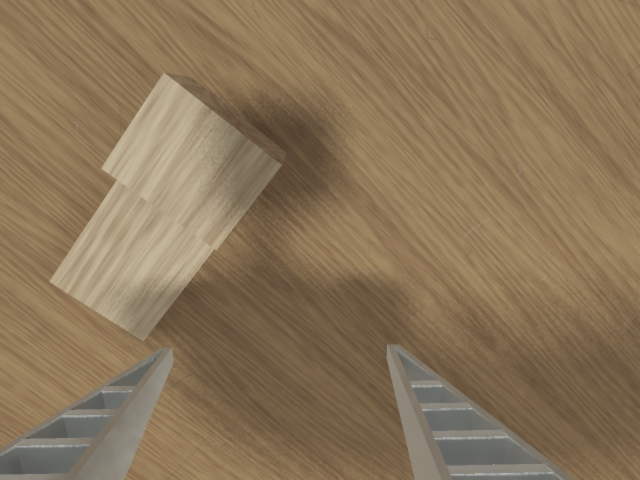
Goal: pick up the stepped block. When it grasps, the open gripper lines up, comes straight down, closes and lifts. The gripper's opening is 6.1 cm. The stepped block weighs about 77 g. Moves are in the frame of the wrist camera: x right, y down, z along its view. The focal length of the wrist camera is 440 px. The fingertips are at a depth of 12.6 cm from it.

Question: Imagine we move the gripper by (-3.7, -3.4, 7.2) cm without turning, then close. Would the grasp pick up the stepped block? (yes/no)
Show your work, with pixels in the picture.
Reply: Open fingertips: (144, 236) and (281, 234)
Their height above the table: 1.8 cm
Way in: clear.
The fingers overlap it by 2.1 cm from their tips.
They meet a corner or a slope.
That's too steep for friction to hold.
Answer: no
